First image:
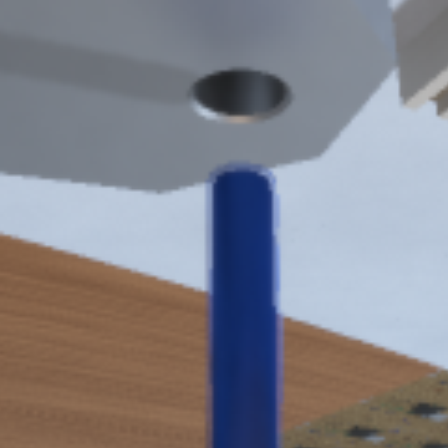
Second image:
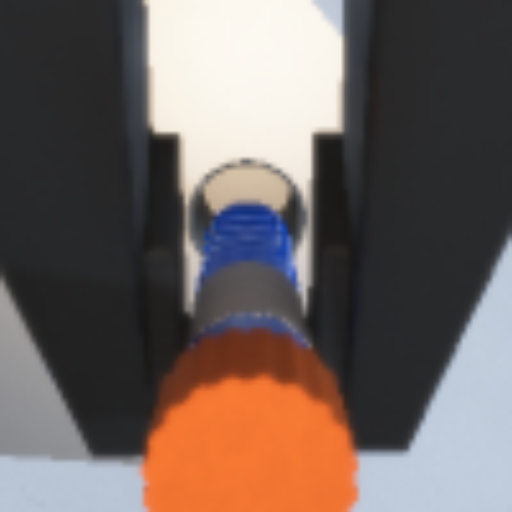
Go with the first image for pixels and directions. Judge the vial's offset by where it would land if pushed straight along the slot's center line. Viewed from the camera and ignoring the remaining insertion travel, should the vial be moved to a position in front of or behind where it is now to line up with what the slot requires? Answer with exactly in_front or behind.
in_front
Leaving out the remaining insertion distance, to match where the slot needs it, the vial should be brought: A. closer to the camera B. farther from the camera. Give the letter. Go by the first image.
A
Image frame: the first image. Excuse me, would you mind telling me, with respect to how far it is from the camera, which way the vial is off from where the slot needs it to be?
Too far from the camera
